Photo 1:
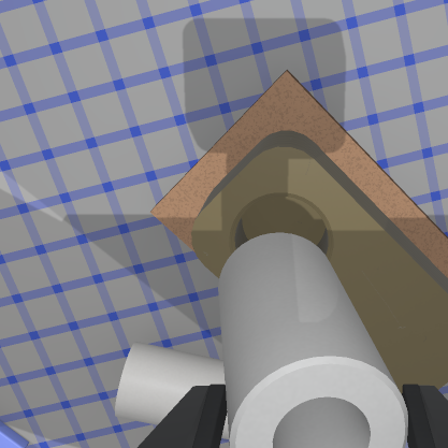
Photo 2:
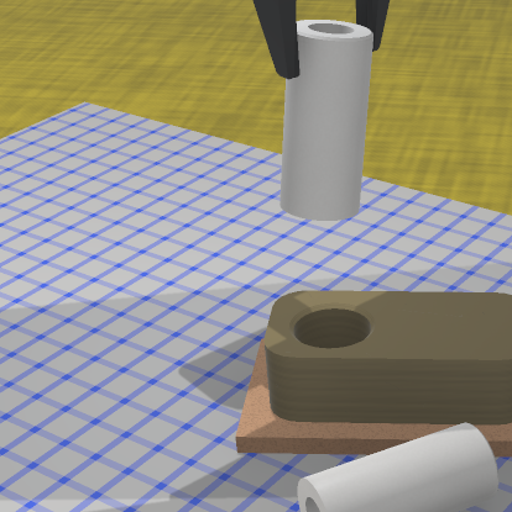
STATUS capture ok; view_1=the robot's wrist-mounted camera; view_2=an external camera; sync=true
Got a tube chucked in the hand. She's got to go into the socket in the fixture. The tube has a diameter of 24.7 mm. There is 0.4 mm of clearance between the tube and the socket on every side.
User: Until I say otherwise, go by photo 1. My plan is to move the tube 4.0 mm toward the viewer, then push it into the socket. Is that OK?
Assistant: No. That move goes the wrong way. Tilt the tube's rear end 9° to the left, pivoting on its tip. Shift the tube 4.0 mm away from the viewer. Then slide it straight in.
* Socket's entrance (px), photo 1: [281, 243]
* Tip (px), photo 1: [277, 288]
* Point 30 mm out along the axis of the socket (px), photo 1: [276, 285]
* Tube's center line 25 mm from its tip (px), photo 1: [293, 341]
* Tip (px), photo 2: [319, 206]
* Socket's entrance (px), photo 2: [332, 325]
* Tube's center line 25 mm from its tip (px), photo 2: [324, 128]
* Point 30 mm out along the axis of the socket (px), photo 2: [327, 243]
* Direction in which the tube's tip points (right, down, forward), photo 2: [-0.10, 0.88, 0.47]
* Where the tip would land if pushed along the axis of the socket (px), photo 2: [326, 319]
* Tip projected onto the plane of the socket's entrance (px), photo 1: [284, 229]
